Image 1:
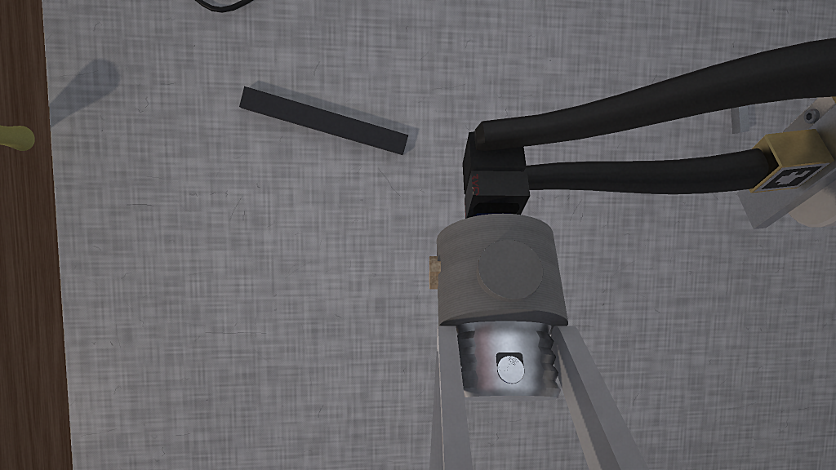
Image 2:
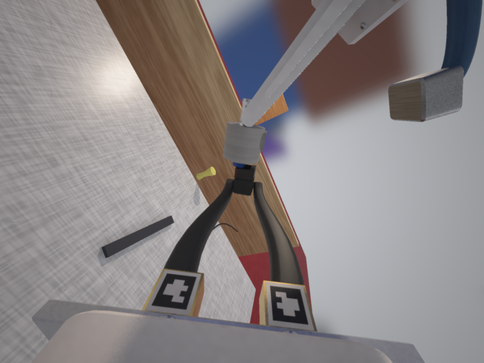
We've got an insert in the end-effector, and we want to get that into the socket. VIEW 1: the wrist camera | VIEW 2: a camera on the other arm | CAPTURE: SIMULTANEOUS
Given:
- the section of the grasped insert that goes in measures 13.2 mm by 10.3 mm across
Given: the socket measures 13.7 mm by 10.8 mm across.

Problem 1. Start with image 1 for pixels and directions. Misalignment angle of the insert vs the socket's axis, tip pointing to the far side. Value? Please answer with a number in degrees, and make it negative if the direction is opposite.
2.7
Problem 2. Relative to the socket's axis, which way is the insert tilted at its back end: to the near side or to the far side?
Near side
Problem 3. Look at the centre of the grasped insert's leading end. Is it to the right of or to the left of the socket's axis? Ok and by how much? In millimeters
Left, 1.5 mm
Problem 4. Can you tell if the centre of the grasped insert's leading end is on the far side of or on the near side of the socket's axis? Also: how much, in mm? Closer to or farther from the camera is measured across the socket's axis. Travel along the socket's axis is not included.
Far side, 5.5 mm
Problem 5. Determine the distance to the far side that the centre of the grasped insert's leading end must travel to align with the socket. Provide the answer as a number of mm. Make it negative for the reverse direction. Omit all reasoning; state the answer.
-5.5
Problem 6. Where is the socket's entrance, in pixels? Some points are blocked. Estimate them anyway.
(496,209)
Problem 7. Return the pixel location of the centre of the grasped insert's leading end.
(492,219)
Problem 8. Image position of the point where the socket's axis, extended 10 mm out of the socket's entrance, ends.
(498,240)
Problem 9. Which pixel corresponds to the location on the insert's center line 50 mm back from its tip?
(508,389)
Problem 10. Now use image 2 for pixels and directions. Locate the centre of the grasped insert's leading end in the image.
(239,165)
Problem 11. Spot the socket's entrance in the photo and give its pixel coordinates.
(246,166)
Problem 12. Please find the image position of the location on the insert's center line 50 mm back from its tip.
(249,103)
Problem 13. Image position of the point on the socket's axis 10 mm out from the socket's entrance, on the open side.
(247,155)
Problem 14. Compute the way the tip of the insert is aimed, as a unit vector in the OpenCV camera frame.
[-0.15, 0.91, 0.38]
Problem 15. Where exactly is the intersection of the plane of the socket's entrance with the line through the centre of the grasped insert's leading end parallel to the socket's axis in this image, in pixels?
(239,165)
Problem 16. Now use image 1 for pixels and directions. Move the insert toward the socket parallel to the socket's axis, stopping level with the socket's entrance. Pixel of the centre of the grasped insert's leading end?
(492,218)
